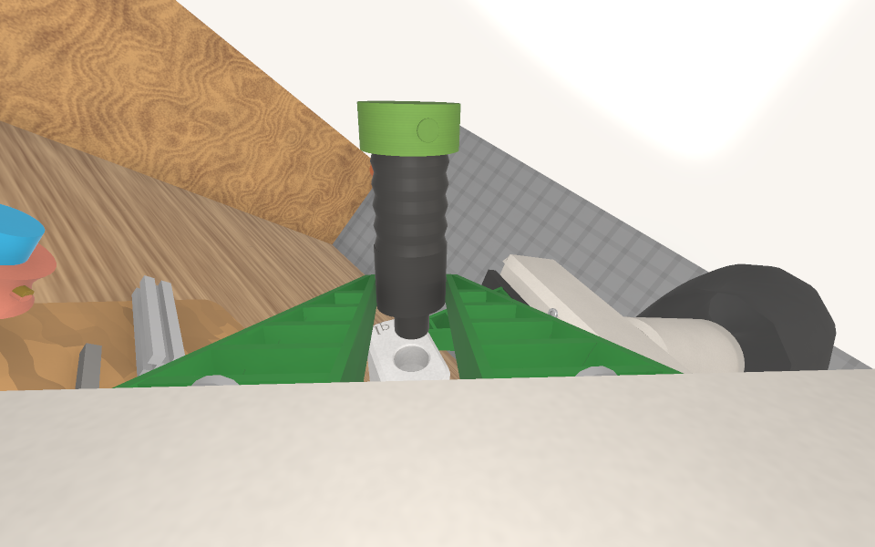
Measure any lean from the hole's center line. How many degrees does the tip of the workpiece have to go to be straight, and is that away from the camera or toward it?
8.8°, away from the camera
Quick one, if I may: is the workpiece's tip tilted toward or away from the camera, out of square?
Toward
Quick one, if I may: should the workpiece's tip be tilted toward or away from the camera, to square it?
Away
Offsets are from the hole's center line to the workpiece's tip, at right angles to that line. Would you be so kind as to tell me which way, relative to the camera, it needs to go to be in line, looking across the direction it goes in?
Away from the camera
